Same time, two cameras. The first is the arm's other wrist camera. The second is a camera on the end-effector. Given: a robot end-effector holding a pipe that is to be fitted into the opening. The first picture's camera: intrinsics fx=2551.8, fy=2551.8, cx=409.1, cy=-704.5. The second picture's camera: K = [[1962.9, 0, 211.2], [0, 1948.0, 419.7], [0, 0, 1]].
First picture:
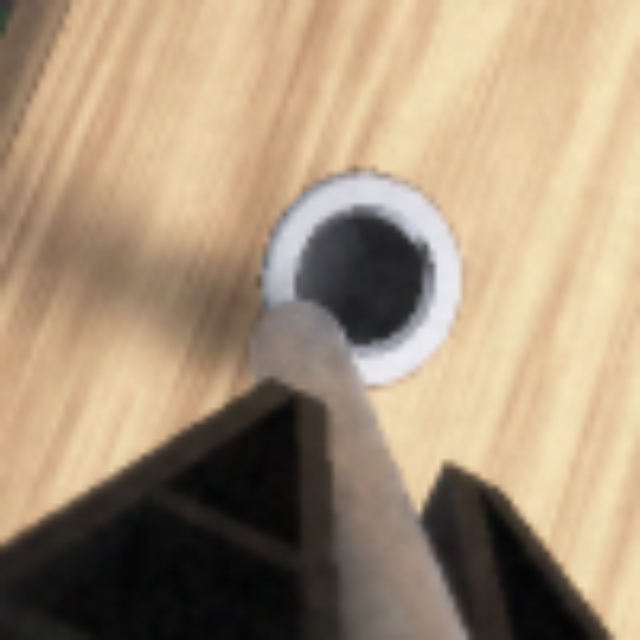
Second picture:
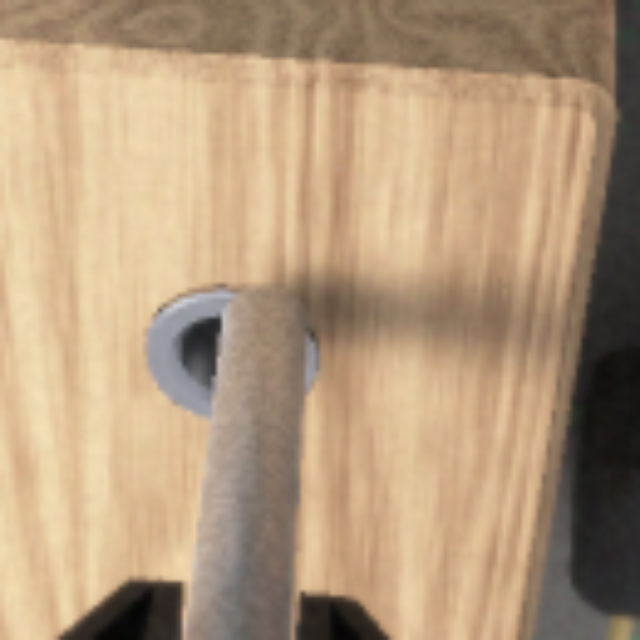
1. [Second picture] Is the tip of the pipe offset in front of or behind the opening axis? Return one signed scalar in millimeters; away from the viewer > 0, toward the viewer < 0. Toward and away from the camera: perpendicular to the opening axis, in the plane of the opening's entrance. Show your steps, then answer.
Tip at (265, 321), opening at (230, 363)
Gap along the axis ≈ 1.5 mm
Pushed straight in, it lands at (267, 309)
Its miss has a component of 59.4 px toward the viewer
Scale that way ≈ 9.09 px/mm
Offset = 59.4 / 9.09 = 6.5 mm
Final answer: -6.5

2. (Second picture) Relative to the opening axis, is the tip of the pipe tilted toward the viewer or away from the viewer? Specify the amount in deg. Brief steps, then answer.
If it were straight, the pipe would be seen about 41° from end-on
It's seen about 33° from end-on
Its back end leans 41 - 33 = 8° toward the viewer, so its tip points away from the viewer
Final answer: away, 8°
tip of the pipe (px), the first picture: (297, 353)
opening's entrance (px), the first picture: (365, 280)
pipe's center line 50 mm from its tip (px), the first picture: (354, 543)
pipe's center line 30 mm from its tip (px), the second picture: (244, 561)
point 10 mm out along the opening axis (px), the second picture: (213, 444)
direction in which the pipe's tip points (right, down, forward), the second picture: [0.07, -0.59, 0.80]
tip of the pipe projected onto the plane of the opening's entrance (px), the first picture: (294, 350)

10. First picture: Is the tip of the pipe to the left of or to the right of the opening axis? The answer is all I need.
left

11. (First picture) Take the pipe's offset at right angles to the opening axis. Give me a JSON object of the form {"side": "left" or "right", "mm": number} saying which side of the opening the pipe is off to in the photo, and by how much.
{"side": "left", "mm": 5.1}

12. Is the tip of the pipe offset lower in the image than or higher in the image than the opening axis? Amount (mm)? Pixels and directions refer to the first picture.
lower, 4.6 mm

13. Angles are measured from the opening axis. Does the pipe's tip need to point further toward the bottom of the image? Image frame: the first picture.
Yes

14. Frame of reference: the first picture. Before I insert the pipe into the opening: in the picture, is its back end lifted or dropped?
Dropped
